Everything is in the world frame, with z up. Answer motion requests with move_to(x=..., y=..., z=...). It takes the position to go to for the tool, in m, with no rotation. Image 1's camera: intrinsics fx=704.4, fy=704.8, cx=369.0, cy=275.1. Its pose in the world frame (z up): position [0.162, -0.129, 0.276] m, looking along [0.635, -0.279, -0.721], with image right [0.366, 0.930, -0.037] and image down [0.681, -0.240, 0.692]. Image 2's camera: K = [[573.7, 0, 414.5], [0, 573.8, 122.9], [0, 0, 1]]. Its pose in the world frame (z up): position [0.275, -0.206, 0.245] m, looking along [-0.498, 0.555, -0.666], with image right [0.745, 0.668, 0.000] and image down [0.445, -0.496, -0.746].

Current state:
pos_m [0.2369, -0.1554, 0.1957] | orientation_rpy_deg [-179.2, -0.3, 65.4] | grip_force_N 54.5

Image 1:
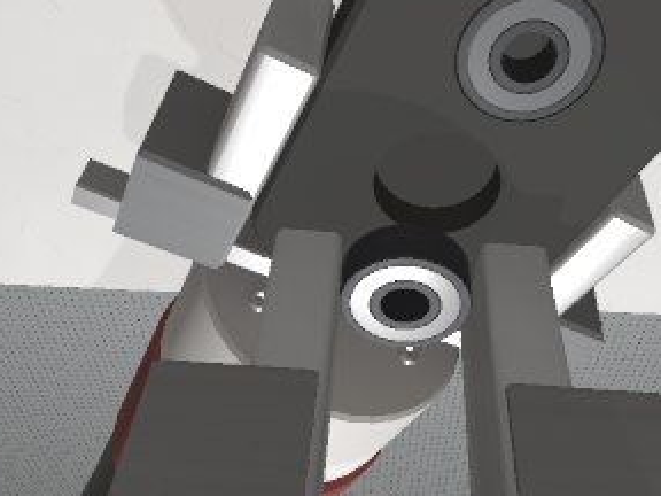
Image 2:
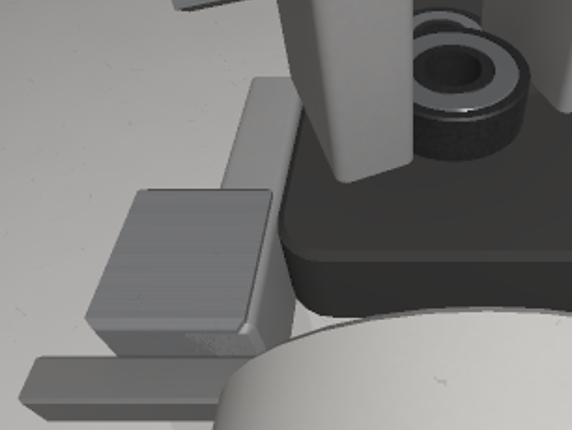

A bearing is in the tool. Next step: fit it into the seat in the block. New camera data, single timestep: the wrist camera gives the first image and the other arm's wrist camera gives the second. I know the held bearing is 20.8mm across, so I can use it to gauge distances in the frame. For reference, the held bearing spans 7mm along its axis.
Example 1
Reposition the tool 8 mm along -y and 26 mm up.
move_to(x=0.2369, y=-0.1634, z=0.2217)
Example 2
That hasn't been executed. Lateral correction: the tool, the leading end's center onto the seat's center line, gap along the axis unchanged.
move_to(x=0.2301, y=-0.1476, z=0.1959)
